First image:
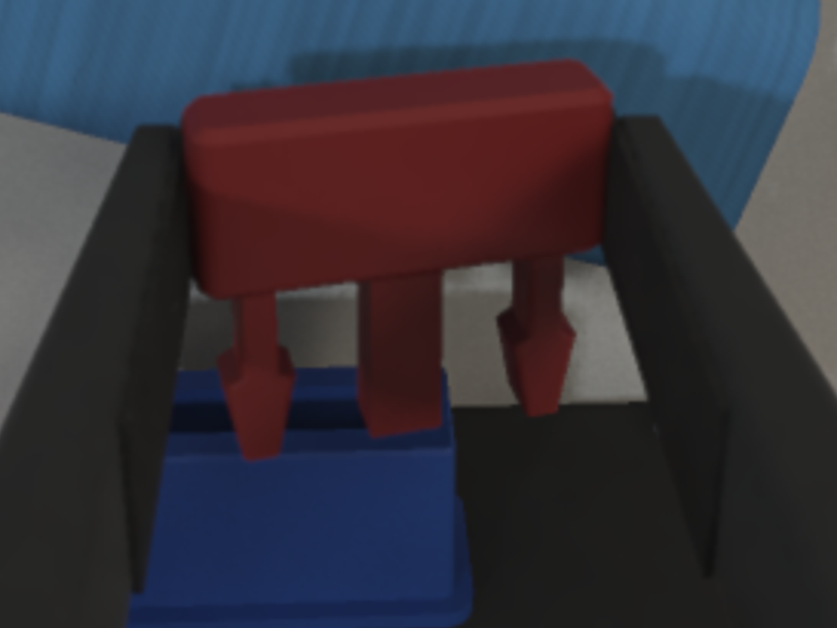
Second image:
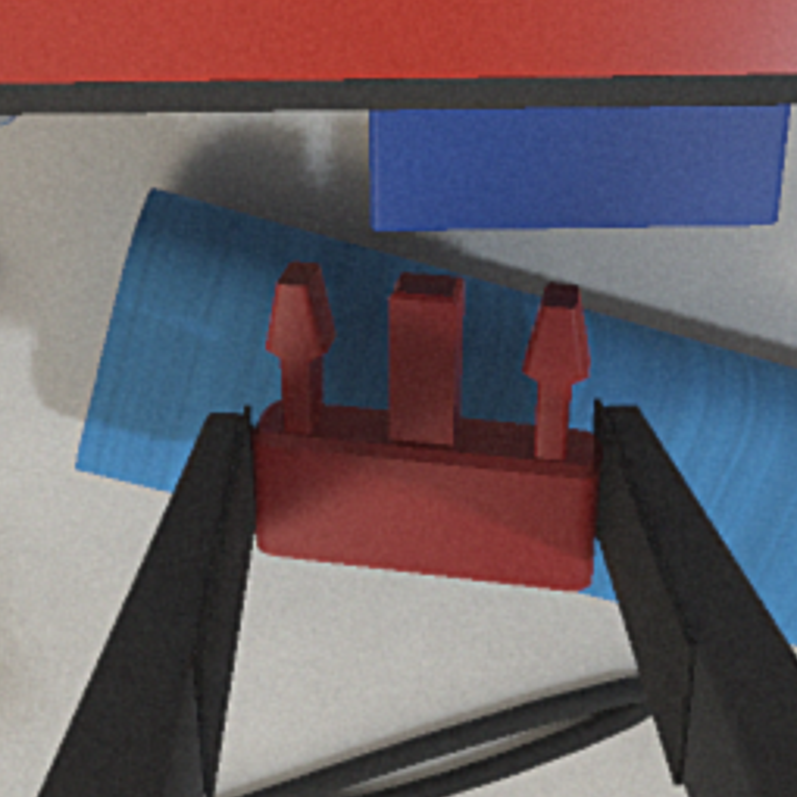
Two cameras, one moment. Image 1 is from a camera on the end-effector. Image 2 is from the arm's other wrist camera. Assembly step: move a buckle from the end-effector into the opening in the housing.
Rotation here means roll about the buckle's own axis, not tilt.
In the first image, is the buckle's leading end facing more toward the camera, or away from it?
Away

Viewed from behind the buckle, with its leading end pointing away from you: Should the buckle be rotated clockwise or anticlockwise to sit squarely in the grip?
Clockwise

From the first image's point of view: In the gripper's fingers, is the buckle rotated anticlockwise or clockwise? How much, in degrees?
Anticlockwise, 12°

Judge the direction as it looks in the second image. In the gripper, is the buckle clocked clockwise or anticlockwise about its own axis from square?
Clockwise

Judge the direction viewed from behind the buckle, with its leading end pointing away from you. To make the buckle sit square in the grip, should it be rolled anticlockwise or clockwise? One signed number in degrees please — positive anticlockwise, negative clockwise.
-12
